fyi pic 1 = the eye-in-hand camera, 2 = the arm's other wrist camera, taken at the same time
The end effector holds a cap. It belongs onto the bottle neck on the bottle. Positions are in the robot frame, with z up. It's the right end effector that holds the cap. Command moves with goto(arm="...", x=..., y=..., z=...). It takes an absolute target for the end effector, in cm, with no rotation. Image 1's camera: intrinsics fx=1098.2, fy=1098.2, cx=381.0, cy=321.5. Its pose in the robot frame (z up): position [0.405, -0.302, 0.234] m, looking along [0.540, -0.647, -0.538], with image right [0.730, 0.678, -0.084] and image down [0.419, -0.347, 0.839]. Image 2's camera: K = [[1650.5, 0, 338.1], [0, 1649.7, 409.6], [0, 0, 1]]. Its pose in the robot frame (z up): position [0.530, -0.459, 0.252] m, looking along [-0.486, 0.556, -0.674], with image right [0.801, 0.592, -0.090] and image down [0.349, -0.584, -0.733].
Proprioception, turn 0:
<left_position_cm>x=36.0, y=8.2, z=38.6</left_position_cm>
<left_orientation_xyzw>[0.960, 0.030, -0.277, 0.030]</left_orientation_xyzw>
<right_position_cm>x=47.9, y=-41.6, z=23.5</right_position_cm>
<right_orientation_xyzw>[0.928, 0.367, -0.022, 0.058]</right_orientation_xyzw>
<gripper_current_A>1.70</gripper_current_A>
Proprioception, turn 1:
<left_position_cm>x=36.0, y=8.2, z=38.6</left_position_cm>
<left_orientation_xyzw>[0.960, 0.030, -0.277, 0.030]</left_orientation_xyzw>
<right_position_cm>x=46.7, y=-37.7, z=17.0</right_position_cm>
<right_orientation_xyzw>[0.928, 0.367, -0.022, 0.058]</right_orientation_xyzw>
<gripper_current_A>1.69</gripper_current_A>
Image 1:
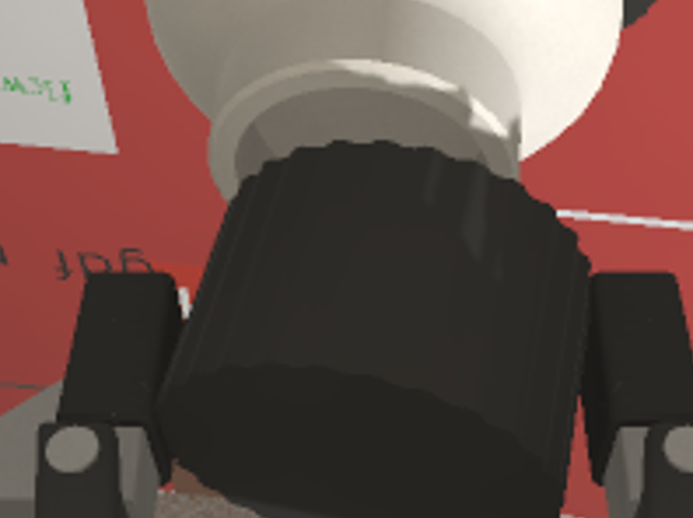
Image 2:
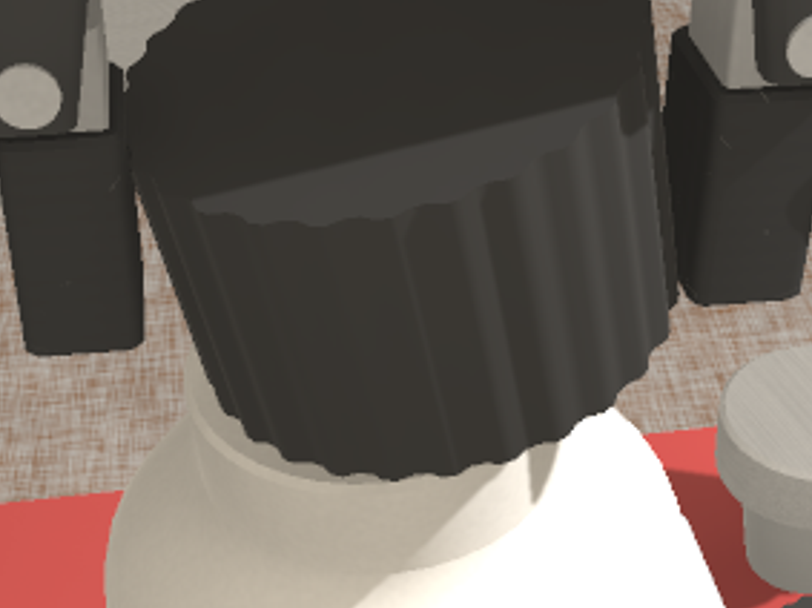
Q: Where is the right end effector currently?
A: x=46.7, y=-37.7, z=17.0

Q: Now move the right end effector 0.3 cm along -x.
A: goto(arm="right", x=46.4, y=-37.7, z=17.0)
